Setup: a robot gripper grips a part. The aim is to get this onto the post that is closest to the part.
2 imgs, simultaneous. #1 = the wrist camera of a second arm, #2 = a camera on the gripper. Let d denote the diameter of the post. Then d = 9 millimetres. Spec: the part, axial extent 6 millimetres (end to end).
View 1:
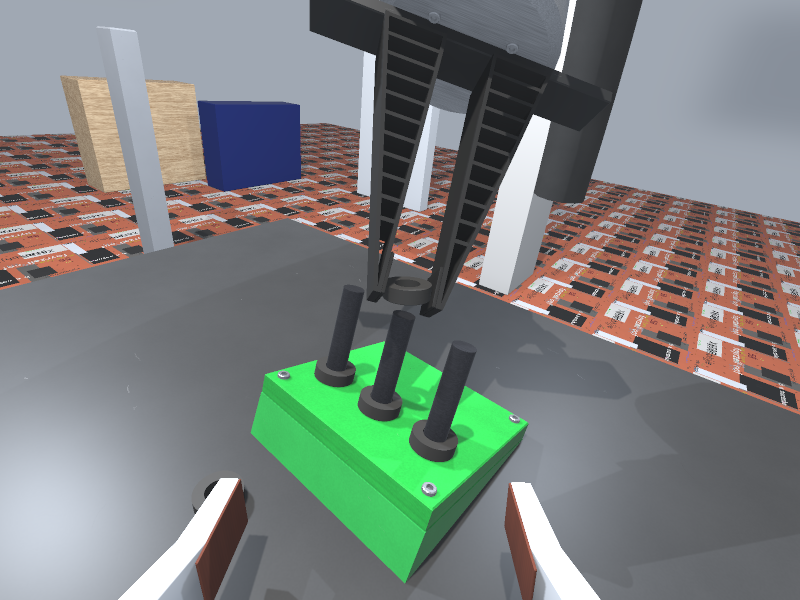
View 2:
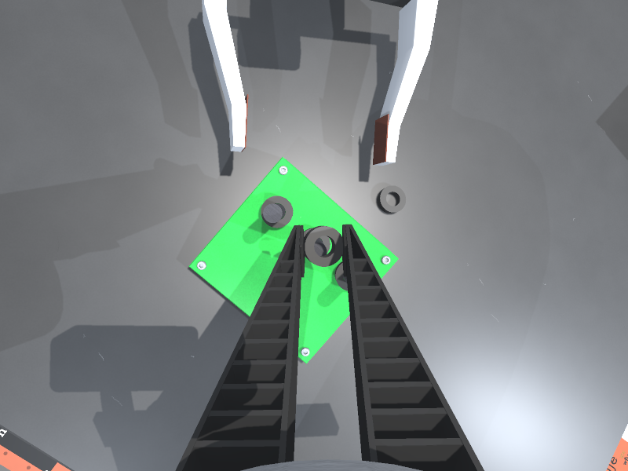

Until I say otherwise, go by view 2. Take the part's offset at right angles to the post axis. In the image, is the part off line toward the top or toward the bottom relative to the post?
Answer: Toward the top
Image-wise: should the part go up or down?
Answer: Down
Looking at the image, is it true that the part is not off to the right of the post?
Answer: No
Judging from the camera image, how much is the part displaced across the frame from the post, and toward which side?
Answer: 1.5 mm toward the right
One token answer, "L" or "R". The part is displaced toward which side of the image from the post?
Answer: R
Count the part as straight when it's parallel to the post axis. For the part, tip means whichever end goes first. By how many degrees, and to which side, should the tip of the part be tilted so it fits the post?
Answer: 11° to the right
